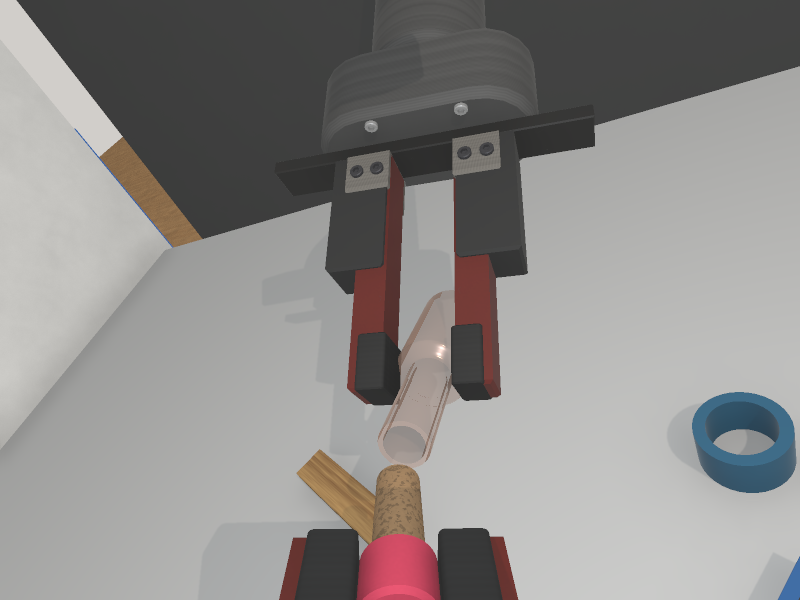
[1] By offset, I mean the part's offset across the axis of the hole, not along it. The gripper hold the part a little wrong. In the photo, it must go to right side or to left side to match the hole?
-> Left side
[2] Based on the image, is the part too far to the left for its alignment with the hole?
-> No
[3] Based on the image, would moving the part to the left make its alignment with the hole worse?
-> No
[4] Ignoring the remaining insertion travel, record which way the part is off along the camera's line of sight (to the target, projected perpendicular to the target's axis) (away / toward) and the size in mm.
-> Toward, 3.6 mm
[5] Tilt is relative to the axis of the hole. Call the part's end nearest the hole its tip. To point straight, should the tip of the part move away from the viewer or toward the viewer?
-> toward
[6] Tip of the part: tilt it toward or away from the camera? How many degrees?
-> Toward, 4°
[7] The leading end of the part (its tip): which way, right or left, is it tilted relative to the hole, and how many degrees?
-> Left, 13°
